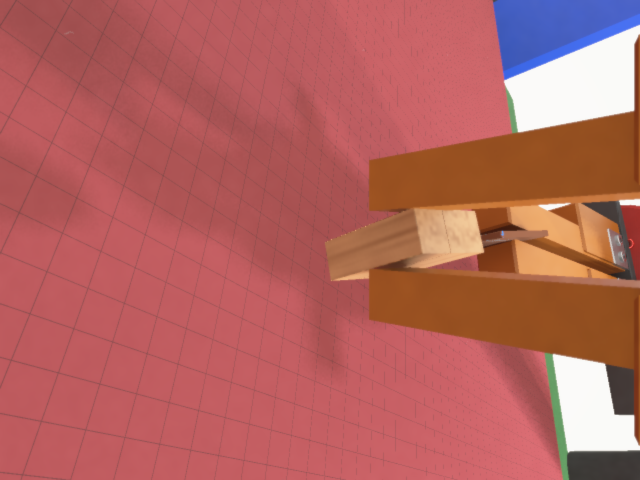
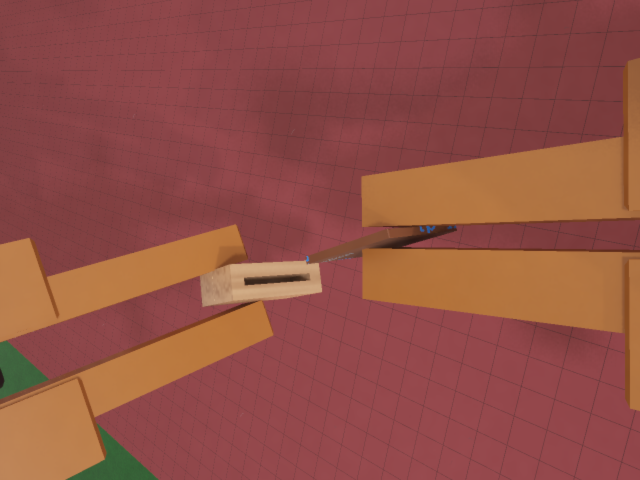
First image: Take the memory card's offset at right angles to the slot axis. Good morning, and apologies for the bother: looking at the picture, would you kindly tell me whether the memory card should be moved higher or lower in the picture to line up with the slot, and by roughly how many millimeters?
Lower, by 1.6 mm
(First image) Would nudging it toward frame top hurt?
Yes
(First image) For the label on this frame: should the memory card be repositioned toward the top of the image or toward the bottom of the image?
Bottom
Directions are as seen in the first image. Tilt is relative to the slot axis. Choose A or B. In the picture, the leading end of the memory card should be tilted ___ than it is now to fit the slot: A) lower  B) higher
B
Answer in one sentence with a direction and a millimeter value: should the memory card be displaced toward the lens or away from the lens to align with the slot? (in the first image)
It should be displaced 5.5 mm toward the lens.
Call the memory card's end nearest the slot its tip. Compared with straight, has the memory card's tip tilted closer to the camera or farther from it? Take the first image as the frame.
Closer to the camera.
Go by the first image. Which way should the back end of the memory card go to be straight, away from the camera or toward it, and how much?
Toward the camera, 2 degrees.
